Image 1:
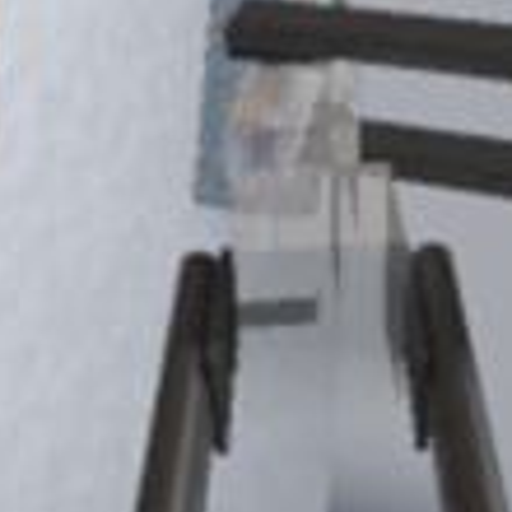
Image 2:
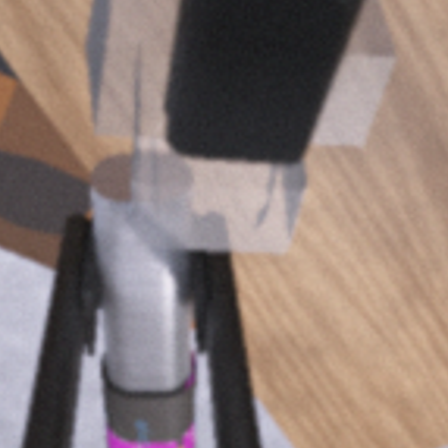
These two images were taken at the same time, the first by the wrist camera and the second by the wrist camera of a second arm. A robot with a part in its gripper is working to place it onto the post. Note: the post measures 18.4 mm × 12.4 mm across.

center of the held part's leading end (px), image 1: [293, 121]
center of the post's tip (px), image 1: [256, 158]
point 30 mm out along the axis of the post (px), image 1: [212, 281]
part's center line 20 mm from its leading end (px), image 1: [303, 198]
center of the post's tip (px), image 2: [141, 176]
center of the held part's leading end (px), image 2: [210, 198]
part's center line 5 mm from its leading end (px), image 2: [211, 181]
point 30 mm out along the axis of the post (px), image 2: [136, 27]
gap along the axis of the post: 3 mm
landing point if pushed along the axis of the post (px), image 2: [209, 210]
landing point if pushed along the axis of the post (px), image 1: [296, 112]
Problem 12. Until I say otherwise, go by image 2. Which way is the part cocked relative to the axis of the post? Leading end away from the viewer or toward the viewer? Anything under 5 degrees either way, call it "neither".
away
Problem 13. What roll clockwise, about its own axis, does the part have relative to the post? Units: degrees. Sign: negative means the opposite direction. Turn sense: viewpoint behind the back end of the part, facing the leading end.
3
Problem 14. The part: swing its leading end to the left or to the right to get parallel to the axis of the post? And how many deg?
right, 1 degree
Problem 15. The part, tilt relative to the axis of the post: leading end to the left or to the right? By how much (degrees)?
left, 1 degree
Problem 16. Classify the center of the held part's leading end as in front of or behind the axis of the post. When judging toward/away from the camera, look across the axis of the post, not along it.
in front
